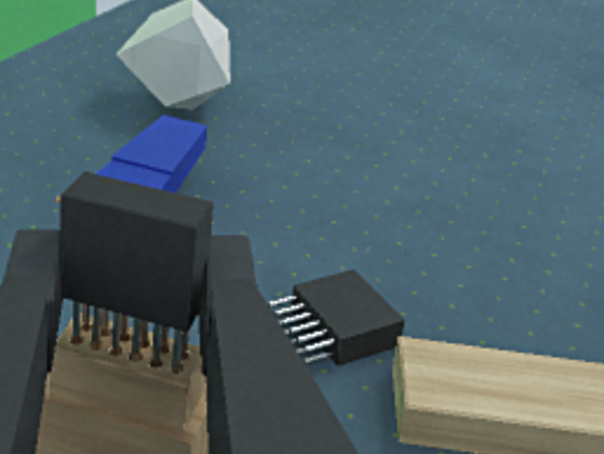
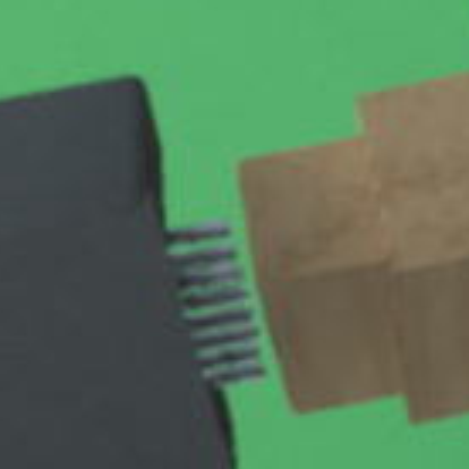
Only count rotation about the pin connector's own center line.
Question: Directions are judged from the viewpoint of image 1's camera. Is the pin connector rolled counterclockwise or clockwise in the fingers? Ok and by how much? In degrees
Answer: clockwise, 21°
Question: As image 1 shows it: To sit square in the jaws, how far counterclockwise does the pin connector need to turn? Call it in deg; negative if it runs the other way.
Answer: 21
